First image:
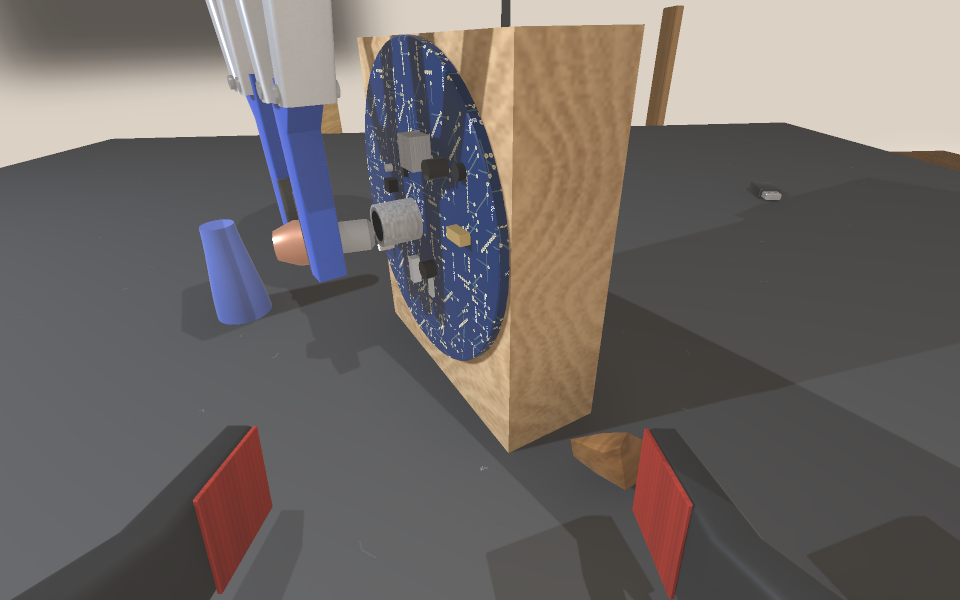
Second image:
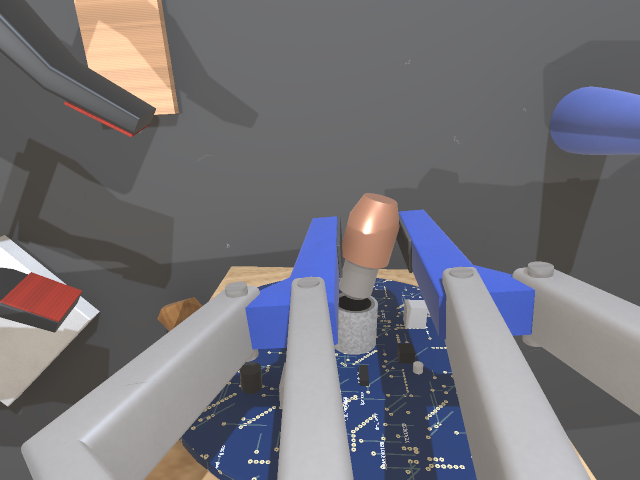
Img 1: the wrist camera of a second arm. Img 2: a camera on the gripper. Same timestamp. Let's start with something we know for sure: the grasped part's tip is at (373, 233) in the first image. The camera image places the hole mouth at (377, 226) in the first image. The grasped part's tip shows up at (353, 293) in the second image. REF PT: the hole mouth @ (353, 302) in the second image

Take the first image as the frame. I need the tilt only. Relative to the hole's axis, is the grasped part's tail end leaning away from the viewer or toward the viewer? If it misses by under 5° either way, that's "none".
away
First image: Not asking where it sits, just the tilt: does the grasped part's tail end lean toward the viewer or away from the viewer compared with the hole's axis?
away
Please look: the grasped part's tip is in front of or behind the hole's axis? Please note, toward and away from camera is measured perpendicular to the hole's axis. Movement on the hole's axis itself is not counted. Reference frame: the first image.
behind
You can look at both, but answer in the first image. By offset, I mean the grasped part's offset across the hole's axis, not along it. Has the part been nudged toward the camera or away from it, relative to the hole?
Away from it
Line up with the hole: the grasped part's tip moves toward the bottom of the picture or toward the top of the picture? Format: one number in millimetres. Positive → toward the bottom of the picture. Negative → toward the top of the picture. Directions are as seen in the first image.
-2.4
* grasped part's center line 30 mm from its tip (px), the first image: (289, 244)
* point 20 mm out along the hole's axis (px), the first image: (323, 237)
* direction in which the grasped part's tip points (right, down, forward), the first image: [0.96, -0.16, 0.24]
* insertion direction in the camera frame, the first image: [0.87, -0.27, 0.41]
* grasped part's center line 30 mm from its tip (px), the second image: (376, 211)
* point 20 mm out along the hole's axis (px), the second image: (355, 247)
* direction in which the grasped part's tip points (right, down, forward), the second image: [-0.22, 0.92, 0.34]
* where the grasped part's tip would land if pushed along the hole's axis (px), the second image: (353, 299)
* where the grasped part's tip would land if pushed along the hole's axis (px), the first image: (378, 232)
